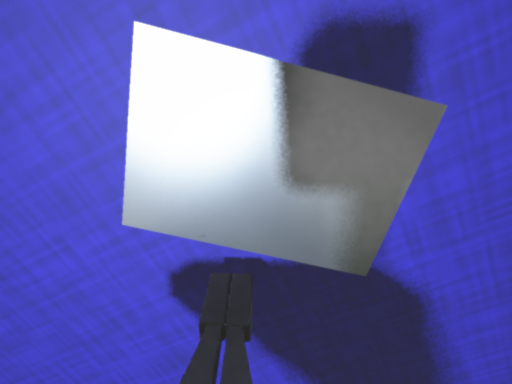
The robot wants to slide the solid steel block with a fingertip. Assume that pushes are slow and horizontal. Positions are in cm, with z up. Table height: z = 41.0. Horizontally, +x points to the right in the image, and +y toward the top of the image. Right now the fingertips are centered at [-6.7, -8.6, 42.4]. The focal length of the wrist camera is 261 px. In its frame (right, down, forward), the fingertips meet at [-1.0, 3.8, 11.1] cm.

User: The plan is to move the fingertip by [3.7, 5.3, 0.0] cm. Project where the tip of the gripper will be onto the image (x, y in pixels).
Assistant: [333, 158]

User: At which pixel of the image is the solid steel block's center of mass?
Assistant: [267, 154]

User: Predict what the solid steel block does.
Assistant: It slides, and turns counterclockwise by about 40° (seen from above).

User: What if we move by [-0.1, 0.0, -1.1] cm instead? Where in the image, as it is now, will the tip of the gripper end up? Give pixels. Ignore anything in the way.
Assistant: [232, 264]

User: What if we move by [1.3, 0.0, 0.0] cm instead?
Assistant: [261, 281]

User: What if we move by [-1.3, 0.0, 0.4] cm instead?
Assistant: [200, 287]

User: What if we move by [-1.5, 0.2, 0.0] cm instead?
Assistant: [196, 276]
